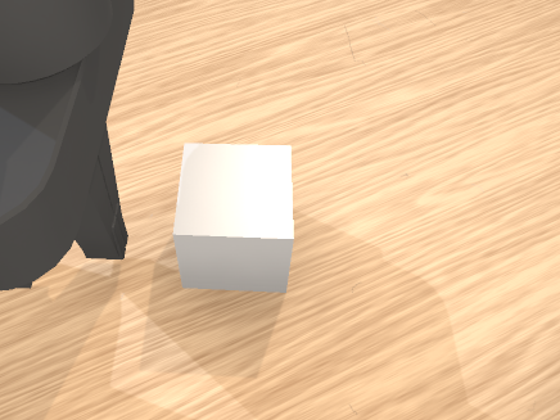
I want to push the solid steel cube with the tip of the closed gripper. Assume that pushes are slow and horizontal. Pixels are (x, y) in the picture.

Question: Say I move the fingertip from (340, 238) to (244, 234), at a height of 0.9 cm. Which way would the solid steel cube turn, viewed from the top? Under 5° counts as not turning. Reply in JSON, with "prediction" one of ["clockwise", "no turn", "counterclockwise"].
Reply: {"prediction": "no turn"}
